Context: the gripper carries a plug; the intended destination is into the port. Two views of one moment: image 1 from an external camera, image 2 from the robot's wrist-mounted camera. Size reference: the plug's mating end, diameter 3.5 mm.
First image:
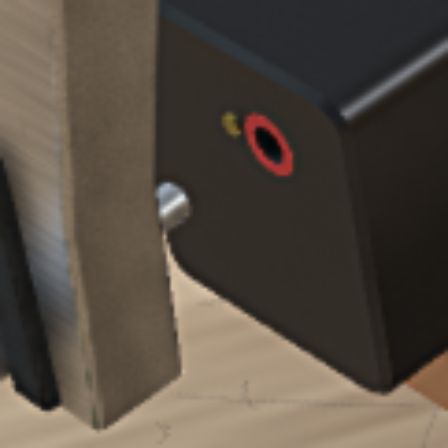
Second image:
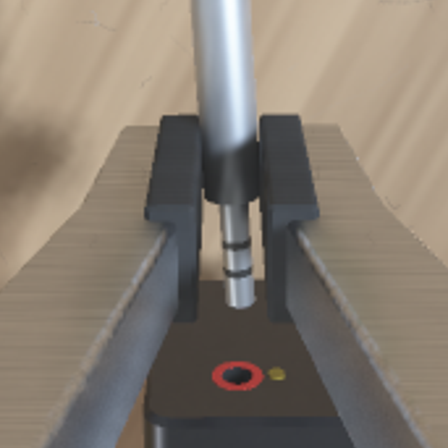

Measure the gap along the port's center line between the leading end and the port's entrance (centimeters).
1.0 cm

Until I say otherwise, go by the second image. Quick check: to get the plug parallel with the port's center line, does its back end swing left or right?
right

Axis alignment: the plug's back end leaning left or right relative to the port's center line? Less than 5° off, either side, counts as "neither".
neither

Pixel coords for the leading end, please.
(240, 304)

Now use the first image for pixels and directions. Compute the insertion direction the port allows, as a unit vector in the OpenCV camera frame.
[0.66, -0.48, 0.57]

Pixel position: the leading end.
(180, 197)

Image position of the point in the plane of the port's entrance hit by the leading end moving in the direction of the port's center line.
(265, 140)

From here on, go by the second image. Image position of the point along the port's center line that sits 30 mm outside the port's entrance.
(234, 142)

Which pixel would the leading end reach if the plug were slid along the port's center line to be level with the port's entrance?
(241, 377)

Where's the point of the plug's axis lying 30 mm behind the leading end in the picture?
(224, 62)

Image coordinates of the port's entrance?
(237, 375)

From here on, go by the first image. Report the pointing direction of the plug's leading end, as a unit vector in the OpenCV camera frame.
[0.62, -0.51, 0.59]

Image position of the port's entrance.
(269, 145)
